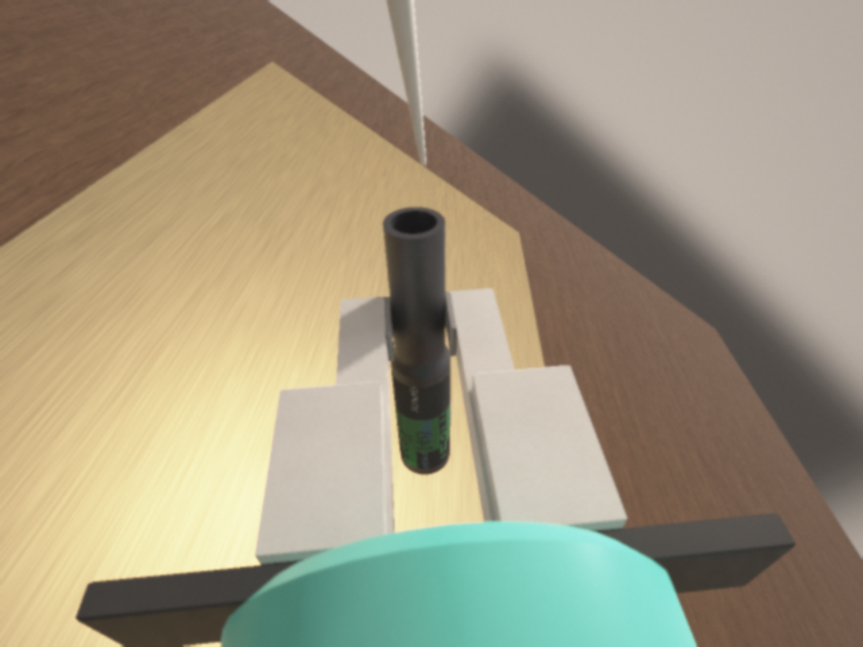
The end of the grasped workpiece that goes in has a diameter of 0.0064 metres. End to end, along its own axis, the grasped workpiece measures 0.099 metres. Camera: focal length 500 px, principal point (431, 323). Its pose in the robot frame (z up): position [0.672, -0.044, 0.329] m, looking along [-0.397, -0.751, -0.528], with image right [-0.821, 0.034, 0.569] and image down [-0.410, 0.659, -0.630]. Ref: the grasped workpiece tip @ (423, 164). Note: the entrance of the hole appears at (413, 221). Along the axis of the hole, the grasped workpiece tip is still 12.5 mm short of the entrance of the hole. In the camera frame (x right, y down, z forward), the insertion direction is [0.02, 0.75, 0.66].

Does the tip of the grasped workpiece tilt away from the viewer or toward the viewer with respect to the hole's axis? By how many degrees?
5° toward
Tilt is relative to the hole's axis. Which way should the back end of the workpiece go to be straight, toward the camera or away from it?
Toward the camera, by 5°.
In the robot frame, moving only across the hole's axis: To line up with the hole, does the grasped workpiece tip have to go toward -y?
No
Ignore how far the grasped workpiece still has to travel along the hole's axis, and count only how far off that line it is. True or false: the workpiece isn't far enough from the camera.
False
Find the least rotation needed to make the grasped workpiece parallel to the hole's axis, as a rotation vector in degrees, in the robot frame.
[-4, -6, 3]
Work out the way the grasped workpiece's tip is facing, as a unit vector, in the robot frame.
[-0.67, 0.08, -0.74]
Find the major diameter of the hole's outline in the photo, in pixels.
47
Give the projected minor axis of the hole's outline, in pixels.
24
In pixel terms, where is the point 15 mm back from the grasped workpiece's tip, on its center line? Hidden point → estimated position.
(413, 96)
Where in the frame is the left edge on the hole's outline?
(390, 222)
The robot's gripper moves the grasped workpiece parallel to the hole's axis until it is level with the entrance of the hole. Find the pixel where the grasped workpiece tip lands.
(425, 212)
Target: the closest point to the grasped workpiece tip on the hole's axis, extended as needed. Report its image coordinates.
(411, 173)
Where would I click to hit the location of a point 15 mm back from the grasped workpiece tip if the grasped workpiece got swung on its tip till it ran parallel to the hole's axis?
(421, 97)
